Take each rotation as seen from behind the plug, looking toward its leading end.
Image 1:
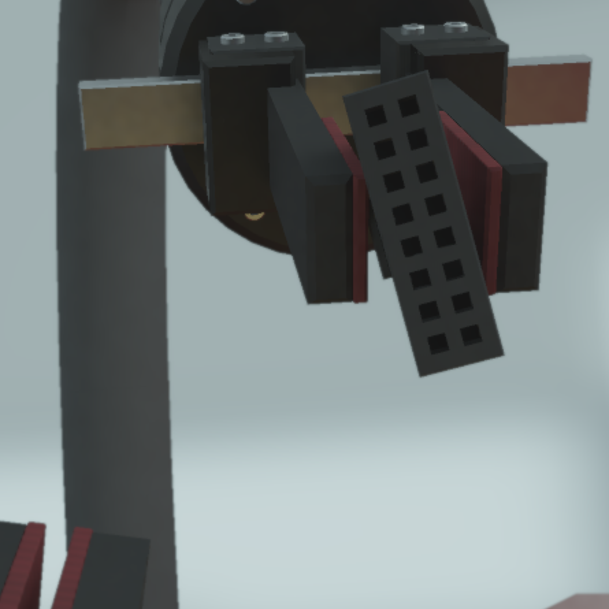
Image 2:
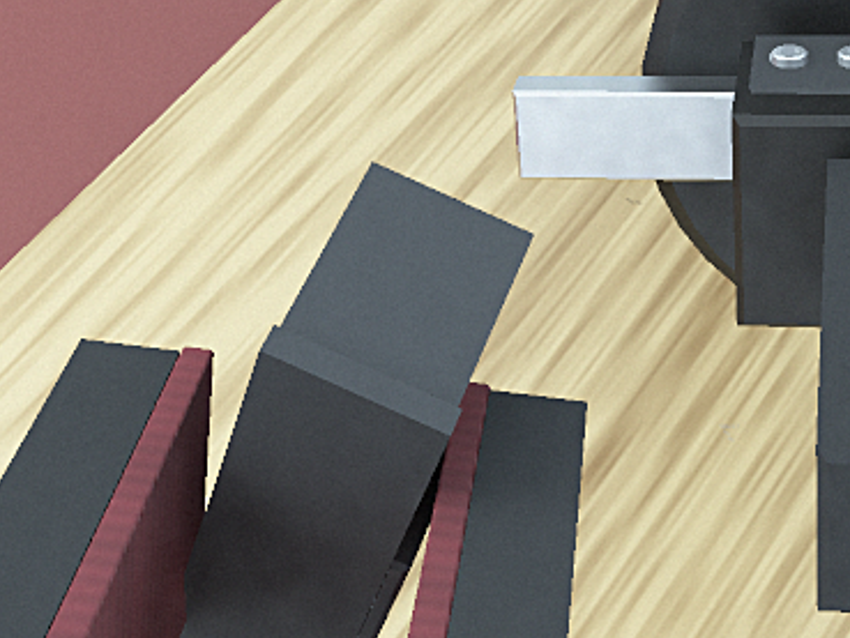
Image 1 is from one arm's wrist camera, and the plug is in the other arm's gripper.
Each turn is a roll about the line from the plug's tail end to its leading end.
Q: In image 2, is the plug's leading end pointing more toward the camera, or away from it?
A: away
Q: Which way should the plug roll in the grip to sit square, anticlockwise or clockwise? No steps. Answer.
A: anticlockwise
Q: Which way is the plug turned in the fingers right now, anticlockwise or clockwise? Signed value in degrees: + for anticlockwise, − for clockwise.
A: -13
